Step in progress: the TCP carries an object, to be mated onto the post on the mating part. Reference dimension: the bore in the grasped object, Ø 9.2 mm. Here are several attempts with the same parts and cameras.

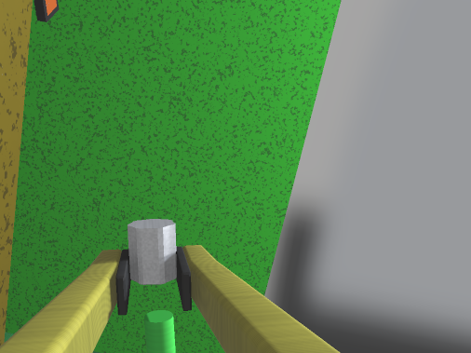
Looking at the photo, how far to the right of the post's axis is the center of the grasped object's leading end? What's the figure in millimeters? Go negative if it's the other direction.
-1
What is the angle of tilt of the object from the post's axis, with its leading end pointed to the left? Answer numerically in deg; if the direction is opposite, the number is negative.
1
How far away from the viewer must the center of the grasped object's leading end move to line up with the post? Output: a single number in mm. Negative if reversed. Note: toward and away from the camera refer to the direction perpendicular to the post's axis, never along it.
-6
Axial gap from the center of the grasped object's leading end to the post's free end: 10 mm

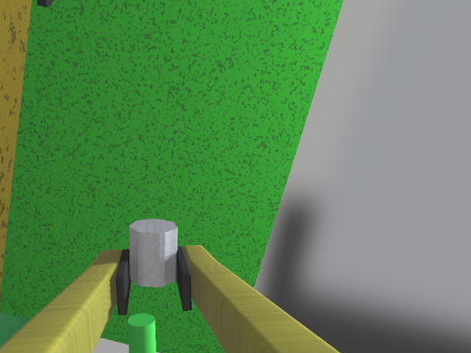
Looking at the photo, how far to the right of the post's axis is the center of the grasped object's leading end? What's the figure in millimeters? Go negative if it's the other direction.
4
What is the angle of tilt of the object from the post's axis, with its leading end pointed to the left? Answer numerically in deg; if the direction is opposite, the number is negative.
2
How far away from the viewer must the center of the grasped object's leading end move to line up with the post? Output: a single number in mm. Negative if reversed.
1
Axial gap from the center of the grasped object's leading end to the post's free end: 14 mm

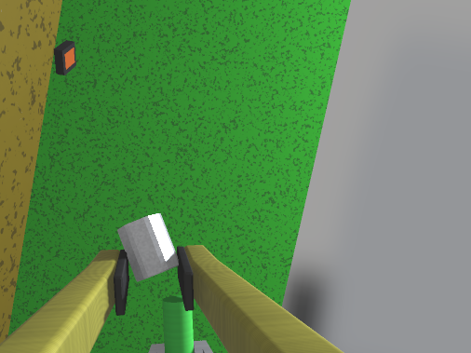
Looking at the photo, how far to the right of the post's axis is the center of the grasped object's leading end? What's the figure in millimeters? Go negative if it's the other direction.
-5
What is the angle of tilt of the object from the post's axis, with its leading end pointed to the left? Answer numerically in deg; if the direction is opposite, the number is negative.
-19
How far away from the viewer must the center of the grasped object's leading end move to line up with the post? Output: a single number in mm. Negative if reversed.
-4
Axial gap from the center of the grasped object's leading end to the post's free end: 7 mm

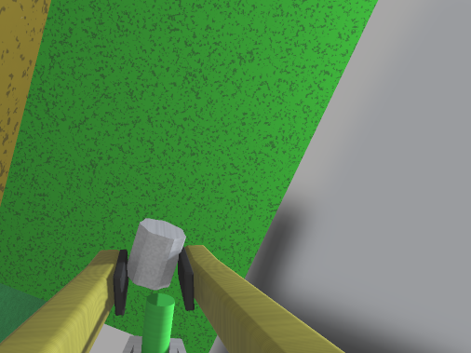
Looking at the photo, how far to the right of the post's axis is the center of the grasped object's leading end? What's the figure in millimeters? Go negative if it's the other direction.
-5
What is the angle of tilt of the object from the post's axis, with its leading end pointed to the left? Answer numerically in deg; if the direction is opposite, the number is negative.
10
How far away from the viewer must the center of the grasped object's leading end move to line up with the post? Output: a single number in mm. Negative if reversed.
-4
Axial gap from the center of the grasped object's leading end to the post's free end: 5 mm

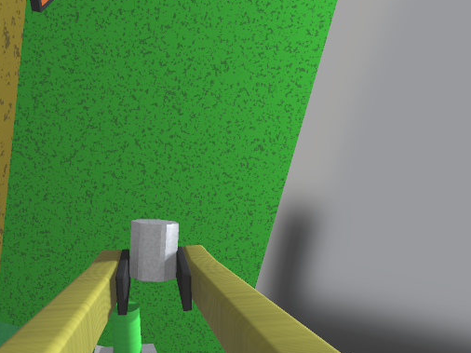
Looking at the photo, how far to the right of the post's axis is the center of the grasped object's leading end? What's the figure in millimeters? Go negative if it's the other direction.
9
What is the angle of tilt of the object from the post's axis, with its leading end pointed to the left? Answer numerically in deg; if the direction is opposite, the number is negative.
6
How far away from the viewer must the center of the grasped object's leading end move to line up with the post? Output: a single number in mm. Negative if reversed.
-1
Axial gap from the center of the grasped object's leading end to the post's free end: 9 mm

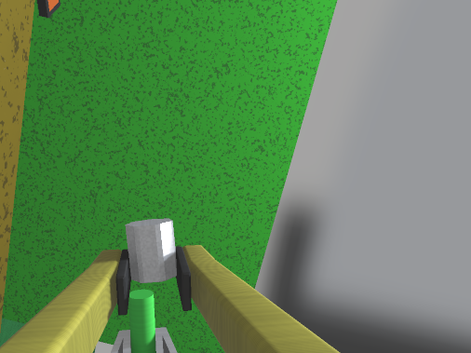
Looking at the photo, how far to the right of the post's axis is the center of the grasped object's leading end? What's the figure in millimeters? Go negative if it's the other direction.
5
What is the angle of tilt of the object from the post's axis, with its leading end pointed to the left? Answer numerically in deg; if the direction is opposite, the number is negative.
-3
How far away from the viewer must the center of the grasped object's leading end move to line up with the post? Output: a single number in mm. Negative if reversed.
12
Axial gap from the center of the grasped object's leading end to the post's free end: 10 mm

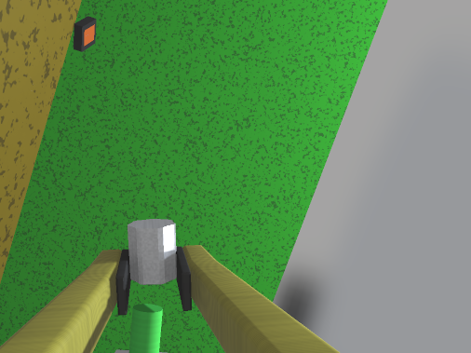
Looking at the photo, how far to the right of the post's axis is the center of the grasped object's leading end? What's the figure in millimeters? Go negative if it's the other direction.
1
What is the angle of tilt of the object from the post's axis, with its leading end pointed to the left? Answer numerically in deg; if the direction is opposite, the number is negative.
-7
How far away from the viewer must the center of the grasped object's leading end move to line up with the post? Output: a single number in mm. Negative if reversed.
-8
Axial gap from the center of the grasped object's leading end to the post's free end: 8 mm
